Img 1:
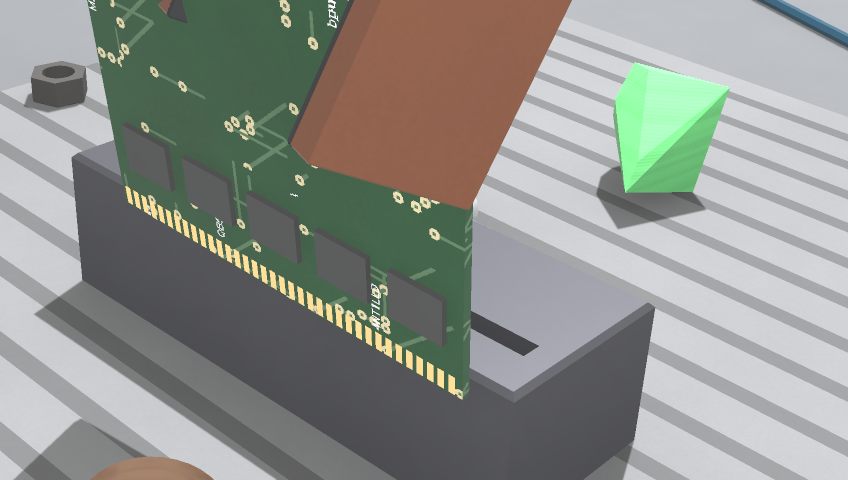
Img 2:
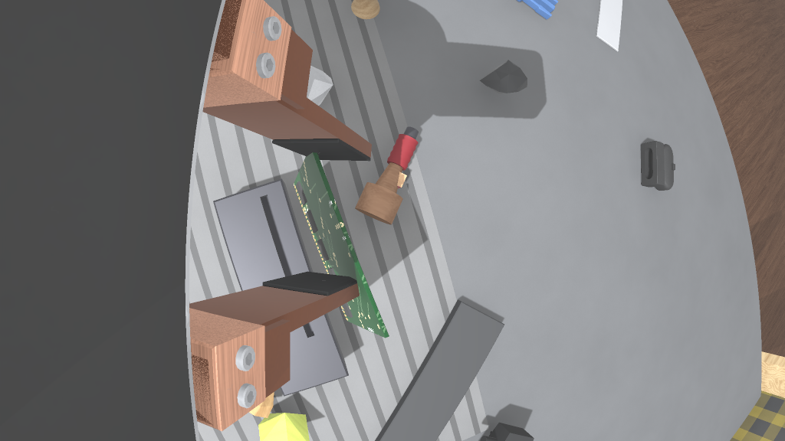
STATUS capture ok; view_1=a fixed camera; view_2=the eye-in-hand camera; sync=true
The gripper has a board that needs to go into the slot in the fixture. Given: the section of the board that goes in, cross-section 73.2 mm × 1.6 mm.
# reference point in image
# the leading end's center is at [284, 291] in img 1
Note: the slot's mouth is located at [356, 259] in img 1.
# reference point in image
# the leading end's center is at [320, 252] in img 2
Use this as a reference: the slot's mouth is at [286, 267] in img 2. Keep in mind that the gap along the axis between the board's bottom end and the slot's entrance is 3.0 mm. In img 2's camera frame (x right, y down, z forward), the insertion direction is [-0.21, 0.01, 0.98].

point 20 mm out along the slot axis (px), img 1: [359, 154]
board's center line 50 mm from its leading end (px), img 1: [256, 19]
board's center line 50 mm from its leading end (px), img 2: [343, 244]
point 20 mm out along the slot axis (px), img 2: [283, 272]
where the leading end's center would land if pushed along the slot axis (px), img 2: [320, 251]
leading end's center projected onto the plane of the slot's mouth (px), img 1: [284, 306]
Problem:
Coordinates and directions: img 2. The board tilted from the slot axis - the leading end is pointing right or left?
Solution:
left
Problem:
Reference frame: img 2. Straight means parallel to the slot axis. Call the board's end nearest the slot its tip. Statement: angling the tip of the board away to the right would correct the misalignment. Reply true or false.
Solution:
true
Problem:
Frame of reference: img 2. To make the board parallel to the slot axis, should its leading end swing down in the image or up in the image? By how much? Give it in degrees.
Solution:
up, 8°
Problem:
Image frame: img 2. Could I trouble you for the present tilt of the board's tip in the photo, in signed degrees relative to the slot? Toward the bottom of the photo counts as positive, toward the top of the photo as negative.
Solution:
+8°
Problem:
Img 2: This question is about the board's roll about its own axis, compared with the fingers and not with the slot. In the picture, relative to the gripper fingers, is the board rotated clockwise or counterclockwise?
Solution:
It's rotated counterclockwise.
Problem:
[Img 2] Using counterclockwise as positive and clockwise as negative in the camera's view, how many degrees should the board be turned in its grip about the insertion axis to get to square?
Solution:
-24°
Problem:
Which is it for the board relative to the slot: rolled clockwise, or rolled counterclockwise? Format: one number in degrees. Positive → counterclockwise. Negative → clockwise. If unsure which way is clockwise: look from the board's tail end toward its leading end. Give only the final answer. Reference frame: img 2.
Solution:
3
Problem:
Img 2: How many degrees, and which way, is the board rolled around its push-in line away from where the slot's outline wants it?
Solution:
3° counterclockwise.
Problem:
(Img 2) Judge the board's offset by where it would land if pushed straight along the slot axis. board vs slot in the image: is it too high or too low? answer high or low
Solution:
high
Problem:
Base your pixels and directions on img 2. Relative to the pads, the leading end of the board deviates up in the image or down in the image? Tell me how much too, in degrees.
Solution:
down, 9°
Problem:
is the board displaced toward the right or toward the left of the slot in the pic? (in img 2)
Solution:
toward the right
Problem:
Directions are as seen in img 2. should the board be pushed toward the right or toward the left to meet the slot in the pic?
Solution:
toward the left
